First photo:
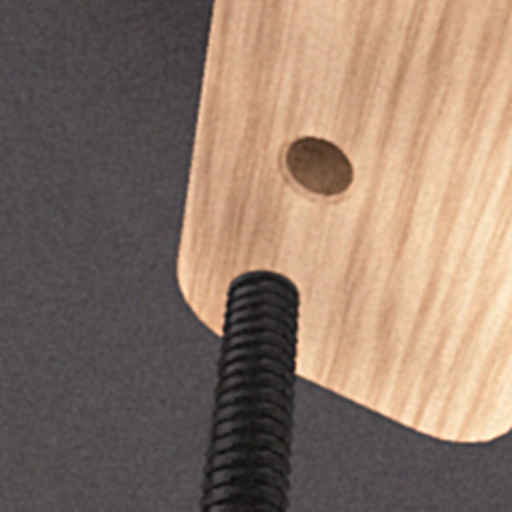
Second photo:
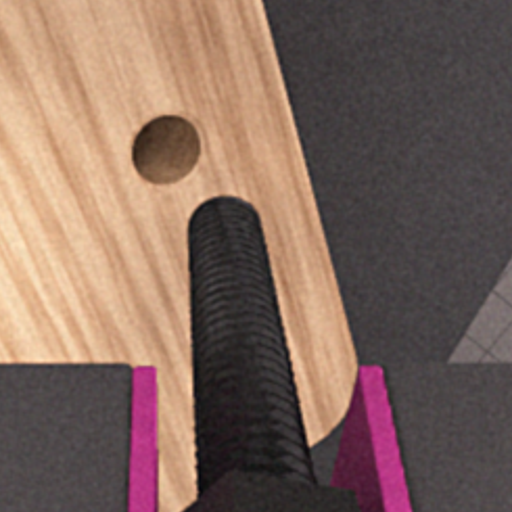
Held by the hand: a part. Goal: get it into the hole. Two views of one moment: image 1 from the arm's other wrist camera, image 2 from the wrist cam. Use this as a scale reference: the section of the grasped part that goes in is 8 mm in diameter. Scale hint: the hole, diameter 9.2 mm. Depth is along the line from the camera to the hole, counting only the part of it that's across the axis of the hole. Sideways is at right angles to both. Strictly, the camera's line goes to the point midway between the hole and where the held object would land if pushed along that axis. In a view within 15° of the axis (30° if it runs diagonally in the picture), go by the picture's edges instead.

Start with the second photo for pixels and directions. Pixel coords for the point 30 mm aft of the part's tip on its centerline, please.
[246, 408]
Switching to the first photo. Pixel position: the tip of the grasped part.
[263, 291]
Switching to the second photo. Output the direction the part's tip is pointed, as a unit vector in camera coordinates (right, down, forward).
[0.00, -0.44, 0.90]
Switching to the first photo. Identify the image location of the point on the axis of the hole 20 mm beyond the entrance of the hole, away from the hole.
[252, 281]
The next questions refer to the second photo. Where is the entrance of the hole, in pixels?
[168, 152]
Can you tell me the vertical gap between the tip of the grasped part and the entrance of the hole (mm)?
21.4 mm
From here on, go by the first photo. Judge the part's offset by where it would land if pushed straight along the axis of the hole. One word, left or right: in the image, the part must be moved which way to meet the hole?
left
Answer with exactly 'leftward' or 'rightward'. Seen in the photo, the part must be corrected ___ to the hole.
leftward
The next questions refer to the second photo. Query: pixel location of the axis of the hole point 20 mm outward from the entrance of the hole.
[231, 208]
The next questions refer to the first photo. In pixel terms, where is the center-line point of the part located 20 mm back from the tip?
[246, 479]
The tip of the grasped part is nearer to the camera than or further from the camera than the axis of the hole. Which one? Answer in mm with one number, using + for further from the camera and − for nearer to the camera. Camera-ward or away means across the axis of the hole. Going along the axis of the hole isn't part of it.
-1.3
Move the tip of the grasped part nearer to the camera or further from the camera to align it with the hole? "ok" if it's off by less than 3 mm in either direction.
ok
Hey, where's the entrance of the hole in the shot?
[316, 170]
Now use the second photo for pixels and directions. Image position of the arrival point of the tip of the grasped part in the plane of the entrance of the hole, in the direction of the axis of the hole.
[158, 165]
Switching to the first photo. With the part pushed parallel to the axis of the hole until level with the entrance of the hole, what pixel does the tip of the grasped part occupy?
[331, 170]
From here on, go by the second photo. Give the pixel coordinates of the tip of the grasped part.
[224, 227]
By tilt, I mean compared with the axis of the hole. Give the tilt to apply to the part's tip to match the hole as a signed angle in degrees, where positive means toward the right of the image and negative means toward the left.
-19°
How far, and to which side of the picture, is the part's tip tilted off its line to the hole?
19° to the right
